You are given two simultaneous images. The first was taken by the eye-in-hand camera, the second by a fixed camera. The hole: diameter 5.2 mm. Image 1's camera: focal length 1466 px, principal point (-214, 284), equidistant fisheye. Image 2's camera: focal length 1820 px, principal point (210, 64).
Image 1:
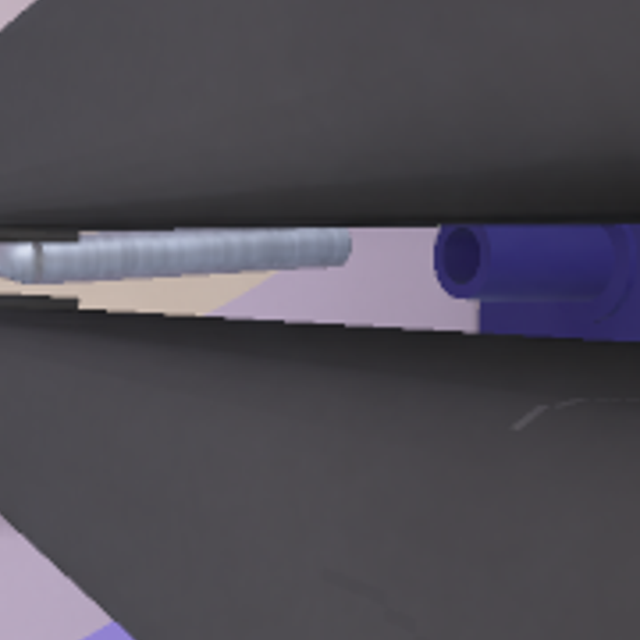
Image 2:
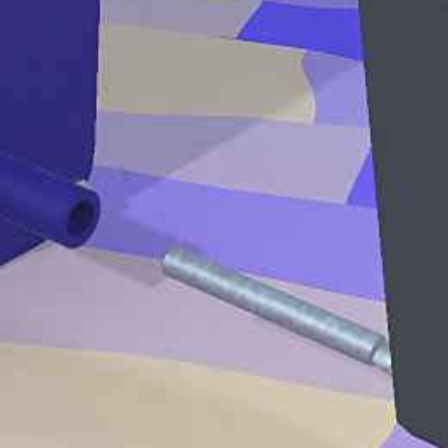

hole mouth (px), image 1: (461, 255)
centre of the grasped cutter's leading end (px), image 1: (341, 243)
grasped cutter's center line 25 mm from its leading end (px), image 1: (77, 257)
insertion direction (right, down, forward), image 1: [0.96, 0.01, 0.29]
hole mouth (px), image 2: (80, 219)
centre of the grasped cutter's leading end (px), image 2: (168, 259)
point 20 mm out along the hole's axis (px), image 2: (208, 275)
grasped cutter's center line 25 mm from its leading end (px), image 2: (348, 338)
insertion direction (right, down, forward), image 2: [-0.80, -0.29, 0.53]
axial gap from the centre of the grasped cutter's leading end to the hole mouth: 14.5 mm
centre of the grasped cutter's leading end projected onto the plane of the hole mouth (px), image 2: (77, 219)
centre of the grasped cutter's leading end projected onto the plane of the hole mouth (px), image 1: (463, 248)
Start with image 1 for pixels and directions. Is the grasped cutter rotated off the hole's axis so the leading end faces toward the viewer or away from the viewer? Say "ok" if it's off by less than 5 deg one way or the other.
ok
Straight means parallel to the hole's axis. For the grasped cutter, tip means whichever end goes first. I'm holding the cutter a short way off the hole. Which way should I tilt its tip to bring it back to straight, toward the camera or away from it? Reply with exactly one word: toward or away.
away
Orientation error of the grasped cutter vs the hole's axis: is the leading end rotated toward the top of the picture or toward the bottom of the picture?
up
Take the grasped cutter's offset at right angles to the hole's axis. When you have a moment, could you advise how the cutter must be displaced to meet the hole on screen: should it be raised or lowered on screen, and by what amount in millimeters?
Lowered, 0.7 mm
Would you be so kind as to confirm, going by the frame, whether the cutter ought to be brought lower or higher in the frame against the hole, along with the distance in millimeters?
Lower, 0.7 mm
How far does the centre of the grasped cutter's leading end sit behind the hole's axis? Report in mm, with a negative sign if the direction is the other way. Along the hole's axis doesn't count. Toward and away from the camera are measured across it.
-0.3
